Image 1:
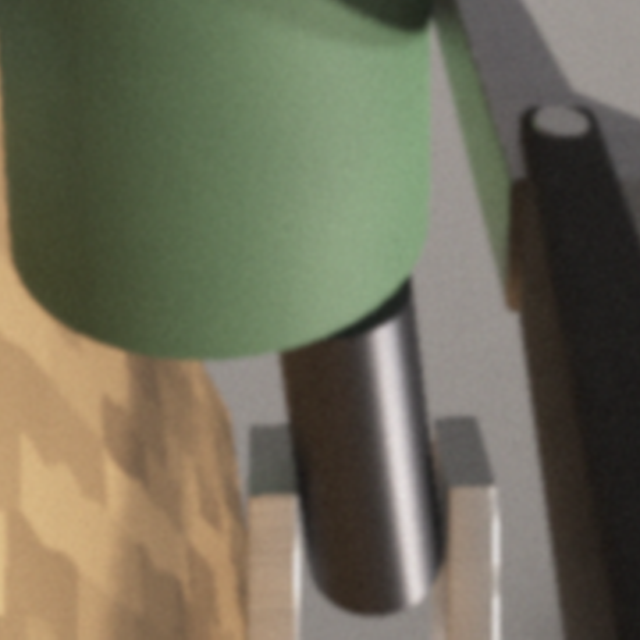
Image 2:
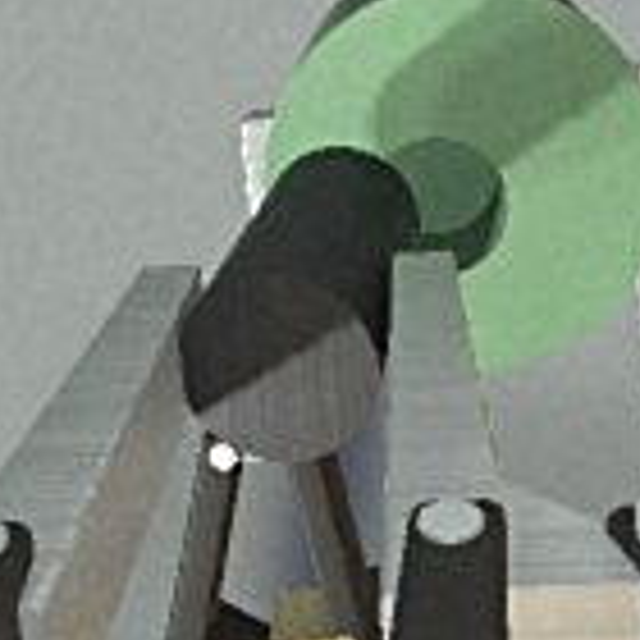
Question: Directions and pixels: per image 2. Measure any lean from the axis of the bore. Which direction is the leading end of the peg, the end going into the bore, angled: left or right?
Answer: right
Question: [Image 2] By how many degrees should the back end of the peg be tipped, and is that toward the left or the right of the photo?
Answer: 5.9°, toward the right.
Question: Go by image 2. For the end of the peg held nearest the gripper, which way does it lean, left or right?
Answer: left
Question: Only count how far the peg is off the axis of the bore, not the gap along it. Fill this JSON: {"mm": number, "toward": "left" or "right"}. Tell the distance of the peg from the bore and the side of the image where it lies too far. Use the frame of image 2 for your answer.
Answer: {"mm": 14.0, "toward": "left"}
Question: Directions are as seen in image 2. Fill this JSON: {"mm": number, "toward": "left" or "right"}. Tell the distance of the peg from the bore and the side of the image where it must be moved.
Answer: {"mm": 14.0, "toward": "right"}
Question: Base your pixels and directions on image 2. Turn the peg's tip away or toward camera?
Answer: away
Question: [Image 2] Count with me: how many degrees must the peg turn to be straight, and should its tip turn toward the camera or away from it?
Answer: 3.7 degrees, away from the camera.
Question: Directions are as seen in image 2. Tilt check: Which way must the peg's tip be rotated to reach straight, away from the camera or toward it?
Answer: The tip must be rotated 3.7° away from the camera.
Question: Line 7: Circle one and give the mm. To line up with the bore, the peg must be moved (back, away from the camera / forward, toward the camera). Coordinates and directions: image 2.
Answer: Back, away from the camera, 2.2 mm
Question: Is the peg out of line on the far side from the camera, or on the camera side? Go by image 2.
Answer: On the camera side, 2.2 mm.
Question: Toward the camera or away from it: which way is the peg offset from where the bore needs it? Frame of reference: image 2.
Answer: Toward
